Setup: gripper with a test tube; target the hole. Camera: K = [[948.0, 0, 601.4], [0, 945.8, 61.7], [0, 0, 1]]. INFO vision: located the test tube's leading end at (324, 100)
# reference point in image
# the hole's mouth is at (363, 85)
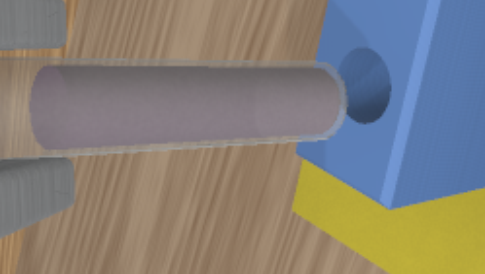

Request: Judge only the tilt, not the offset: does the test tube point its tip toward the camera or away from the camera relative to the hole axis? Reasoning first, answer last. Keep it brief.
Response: Tip at (324, 100)
50 mm back along its center line: (42, 107)
If it were straight, that would be at (55, 125)
The difference has a component of 12.5 px away from the camera
At about 3.65 px/mm, that's 12.5 / 3.65 = 3.4 mm
Its rear end leans asin(3.4 / 50) = 4° that way, so its tip points toward the camera
So: Toward
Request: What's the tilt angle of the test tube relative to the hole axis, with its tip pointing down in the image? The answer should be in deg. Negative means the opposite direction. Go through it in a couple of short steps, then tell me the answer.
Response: Tip at (324, 100)
50 mm back along its center line: (42, 107)
If it were straight, that would be at (55, 125)
The difference has a component of 18.8 px up in the image
At about 6.85 px/mm, that's 18.8 / 6.85 = 2.7 mm
Its rear end leans asin(2.7 / 50) = 3° that way, so its tip points down in the image
So: +3
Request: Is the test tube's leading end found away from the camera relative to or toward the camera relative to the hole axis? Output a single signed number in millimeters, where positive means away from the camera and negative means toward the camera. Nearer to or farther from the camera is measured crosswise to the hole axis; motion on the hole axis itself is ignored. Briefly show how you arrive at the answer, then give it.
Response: Tip at (324, 100), hole at (363, 85)
Gap along the axis ≈ 13.3 mm
Pushed straight in, it lands at (376, 96)
Its miss has a component of 12.5 px toward the camera
Scale that way ≈ 3.53 px/mm
Offset = 12.5 / 3.53 = 3.5 mm
So: -3.5
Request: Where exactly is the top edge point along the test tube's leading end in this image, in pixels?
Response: (323, 65)
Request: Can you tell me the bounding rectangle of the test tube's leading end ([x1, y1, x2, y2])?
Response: [303, 65, 347, 135]
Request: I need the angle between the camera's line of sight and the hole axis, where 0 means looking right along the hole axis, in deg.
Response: 47 degrees
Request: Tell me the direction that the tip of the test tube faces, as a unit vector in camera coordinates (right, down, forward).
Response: [0.59, 0.01, 0.80]
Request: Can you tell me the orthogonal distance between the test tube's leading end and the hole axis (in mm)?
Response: 4.2 mm
